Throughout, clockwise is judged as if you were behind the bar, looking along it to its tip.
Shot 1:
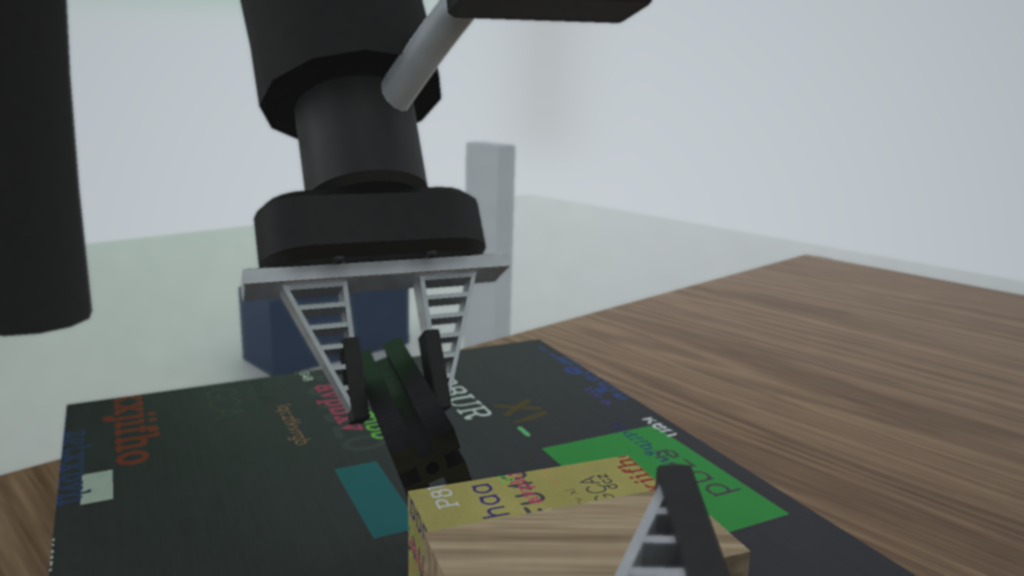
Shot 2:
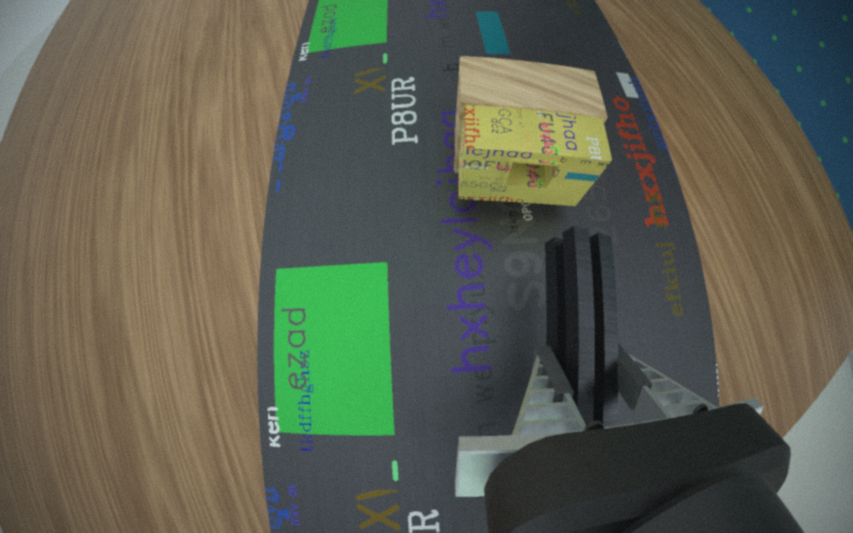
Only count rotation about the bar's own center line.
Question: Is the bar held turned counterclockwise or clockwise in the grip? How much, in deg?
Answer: Clockwise, 18°
